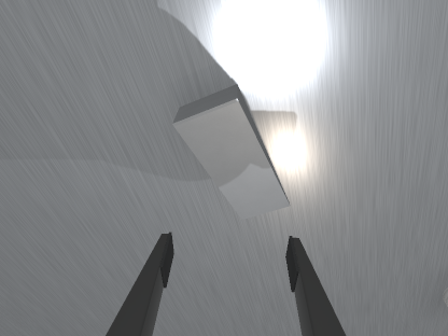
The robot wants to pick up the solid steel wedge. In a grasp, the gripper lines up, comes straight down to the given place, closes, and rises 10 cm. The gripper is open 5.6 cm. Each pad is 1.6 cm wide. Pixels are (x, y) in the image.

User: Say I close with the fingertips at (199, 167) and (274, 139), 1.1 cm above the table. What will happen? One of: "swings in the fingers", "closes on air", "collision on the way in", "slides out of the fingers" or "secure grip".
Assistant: secure grip
